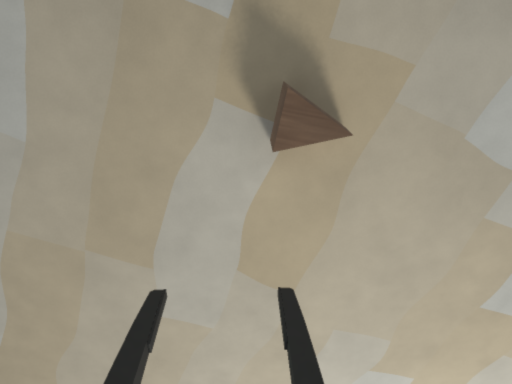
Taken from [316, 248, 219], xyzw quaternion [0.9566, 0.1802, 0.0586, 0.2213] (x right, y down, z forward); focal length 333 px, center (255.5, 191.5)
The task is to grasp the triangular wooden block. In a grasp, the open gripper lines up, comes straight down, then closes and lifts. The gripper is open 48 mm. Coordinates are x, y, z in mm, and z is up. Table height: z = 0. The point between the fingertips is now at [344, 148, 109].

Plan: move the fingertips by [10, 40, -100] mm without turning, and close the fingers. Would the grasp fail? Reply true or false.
true
